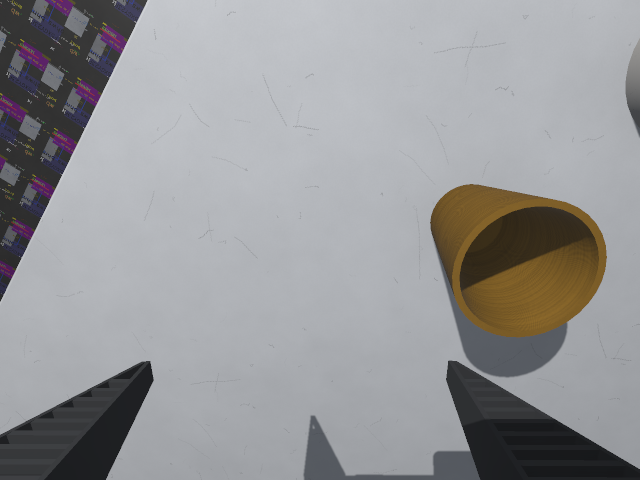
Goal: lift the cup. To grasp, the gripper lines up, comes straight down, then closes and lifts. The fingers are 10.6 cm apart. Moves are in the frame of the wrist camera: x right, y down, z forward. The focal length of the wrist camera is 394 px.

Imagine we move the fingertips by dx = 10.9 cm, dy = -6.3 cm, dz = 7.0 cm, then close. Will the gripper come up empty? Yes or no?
No

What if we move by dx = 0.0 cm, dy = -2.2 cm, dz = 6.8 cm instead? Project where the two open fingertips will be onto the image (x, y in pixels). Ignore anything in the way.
[206, 287] and [405, 286]

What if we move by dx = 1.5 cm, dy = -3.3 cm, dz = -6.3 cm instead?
[94, 311] and [629, 309]
